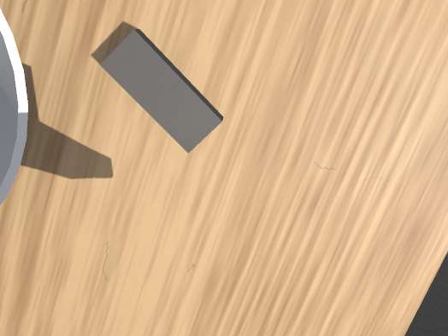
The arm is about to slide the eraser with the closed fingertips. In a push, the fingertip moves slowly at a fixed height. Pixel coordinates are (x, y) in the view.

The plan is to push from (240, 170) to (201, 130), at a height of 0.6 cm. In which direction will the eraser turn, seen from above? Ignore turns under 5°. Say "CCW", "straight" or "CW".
straight
